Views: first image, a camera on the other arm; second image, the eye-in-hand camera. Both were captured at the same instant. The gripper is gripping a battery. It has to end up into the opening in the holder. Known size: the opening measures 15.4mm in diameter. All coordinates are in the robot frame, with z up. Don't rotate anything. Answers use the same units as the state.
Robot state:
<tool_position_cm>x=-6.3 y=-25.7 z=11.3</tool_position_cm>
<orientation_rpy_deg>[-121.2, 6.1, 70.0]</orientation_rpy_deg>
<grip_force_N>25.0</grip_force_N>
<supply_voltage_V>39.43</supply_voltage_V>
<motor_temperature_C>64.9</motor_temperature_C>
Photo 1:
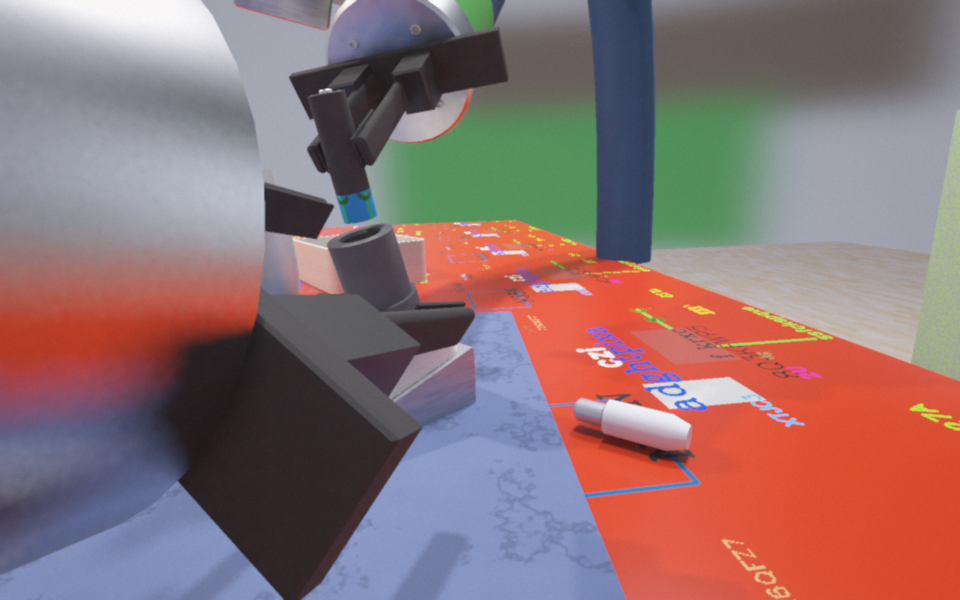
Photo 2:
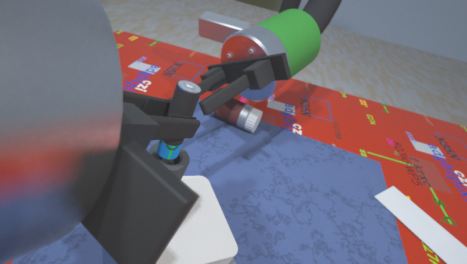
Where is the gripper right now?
x=-6.3 y=-25.7 z=11.3

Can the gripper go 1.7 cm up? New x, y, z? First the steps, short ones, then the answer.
Now at x=-6.3 y=-25.7 z=11.3
Move by x=0.0 y=0.0 z=1.7
x: -6.3 + 0.0 = -6.3
y: -25.7 + 0.0 = -25.7
z: 11.3 + 1.7 = 13.0
Final answer: x=-6.3 y=-25.7 z=13.0
